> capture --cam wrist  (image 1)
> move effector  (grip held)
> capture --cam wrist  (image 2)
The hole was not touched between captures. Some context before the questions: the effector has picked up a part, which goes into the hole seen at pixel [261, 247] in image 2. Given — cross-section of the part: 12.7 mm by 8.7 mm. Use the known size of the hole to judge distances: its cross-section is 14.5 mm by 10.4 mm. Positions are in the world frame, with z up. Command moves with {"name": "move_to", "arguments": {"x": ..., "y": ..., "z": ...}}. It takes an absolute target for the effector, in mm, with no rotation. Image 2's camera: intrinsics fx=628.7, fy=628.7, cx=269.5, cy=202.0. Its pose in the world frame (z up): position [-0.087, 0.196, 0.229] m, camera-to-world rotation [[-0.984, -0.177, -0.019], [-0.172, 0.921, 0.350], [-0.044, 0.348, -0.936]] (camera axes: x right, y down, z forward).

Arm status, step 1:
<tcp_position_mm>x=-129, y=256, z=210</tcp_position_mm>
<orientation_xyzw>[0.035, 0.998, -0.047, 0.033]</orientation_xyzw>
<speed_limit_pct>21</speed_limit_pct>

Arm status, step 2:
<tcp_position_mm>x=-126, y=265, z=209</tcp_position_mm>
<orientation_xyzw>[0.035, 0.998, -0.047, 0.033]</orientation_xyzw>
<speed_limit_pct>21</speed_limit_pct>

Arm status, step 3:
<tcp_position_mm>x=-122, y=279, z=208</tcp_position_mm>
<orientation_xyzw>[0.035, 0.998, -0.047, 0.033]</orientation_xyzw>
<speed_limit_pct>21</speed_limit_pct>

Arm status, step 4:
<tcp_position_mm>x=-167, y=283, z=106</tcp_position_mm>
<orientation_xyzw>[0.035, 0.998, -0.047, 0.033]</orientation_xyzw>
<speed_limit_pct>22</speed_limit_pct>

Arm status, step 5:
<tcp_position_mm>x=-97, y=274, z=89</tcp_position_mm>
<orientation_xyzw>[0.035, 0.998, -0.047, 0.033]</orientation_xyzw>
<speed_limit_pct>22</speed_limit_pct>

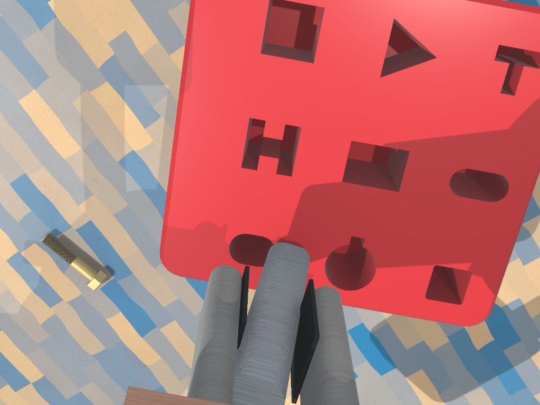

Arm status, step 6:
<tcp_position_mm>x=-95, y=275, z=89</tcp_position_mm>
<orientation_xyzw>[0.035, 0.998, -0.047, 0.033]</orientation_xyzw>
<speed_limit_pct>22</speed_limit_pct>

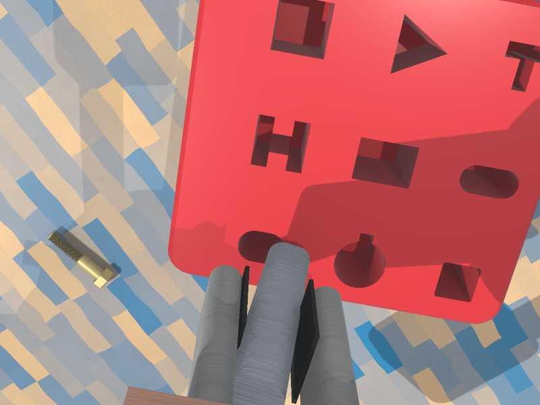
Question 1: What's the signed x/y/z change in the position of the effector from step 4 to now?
x=72, y=-8, z=-17
